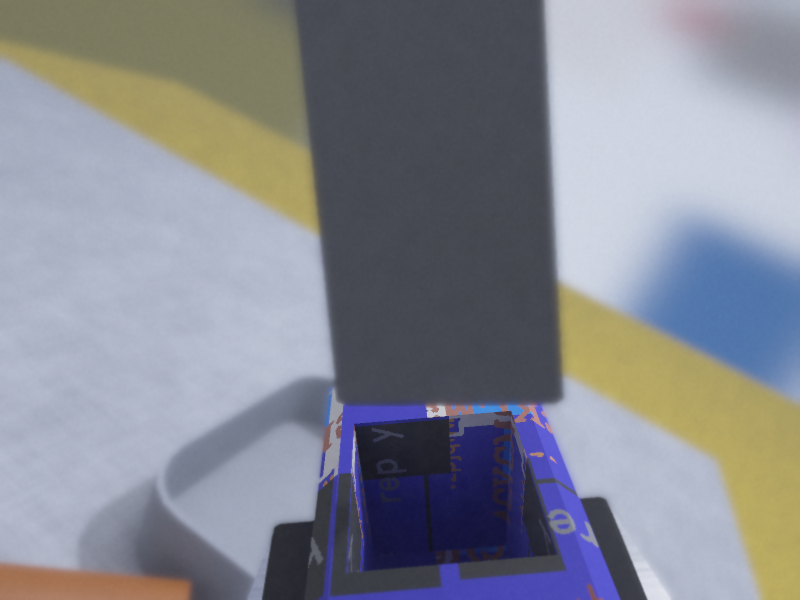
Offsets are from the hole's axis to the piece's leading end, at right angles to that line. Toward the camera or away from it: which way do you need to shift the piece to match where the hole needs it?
Away

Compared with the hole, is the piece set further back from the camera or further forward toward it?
Further forward

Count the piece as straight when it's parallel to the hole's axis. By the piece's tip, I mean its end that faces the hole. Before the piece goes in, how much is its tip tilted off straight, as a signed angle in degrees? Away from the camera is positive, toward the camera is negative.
-22°

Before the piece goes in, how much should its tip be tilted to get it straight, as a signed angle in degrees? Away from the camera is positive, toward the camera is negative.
+22°

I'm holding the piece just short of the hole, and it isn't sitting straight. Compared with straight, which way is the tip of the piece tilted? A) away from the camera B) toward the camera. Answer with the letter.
B

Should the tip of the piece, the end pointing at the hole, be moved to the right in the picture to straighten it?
No

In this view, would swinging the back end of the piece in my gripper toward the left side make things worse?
Yes

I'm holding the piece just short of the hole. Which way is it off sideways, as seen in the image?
Right.

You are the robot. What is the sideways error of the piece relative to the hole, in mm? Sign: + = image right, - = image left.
+2.0 mm
